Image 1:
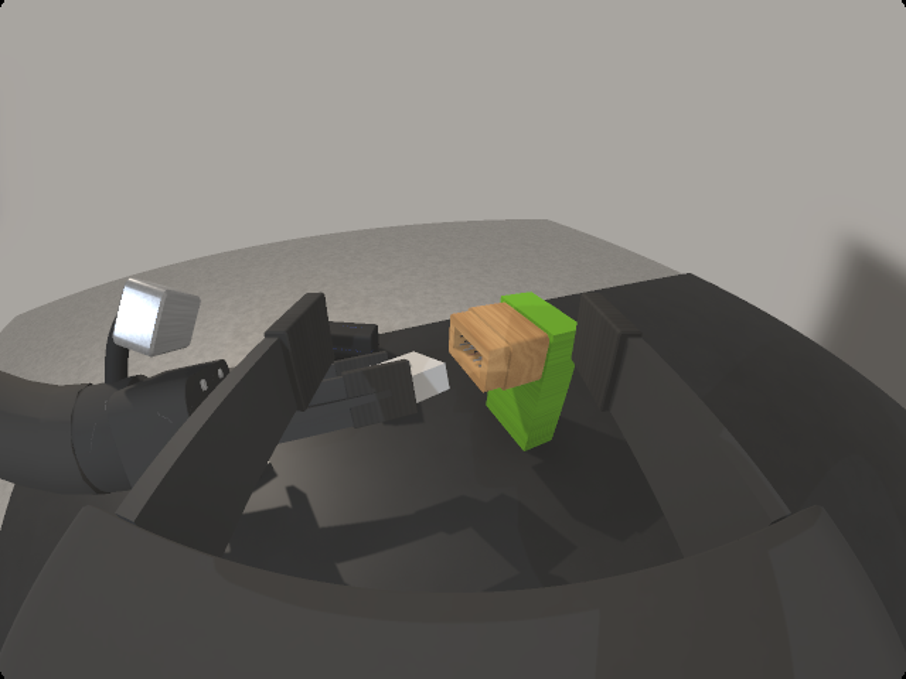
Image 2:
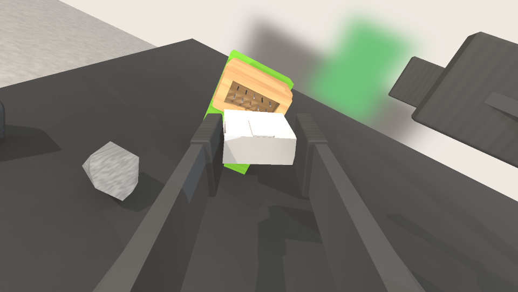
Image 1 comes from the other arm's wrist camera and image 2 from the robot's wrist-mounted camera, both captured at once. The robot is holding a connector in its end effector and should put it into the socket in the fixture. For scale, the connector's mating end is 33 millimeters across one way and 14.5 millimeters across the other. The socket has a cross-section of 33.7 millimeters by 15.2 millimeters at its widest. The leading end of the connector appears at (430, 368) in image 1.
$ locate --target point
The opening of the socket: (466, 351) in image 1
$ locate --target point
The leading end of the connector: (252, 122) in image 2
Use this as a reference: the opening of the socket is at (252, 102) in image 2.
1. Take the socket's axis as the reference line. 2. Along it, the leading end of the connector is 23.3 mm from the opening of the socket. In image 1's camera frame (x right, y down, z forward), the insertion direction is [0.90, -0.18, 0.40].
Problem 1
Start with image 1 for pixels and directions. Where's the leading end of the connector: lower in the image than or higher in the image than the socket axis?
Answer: lower
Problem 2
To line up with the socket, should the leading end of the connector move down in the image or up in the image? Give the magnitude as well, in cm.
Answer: up, 0.52 cm
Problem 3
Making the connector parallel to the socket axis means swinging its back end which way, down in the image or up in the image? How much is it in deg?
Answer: up, 8°
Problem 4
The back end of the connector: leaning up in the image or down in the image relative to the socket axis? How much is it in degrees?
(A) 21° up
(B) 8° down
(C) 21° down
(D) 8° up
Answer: B
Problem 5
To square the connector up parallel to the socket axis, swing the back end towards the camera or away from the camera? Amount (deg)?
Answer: away, 8°
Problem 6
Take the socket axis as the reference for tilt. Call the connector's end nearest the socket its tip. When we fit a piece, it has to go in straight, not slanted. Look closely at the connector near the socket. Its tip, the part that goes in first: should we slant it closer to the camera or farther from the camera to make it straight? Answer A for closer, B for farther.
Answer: A
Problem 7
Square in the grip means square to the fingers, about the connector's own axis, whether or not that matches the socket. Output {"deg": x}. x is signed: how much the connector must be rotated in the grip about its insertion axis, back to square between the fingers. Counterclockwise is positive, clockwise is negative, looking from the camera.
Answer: {"deg": 8}
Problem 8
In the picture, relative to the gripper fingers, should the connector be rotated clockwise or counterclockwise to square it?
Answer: It should be rotated counterclockwise.
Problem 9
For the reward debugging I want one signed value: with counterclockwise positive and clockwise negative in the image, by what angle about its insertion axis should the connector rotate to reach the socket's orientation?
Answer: -18°
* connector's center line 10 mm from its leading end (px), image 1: (415, 374)
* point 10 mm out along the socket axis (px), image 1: (450, 354)
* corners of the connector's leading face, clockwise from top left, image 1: (414, 351), (445, 362), (449, 388), (418, 374)
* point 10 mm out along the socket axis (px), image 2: (251, 107)
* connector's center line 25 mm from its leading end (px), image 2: (259, 145)
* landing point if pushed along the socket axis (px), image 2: (253, 110)
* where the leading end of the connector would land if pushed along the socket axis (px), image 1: (468, 360)
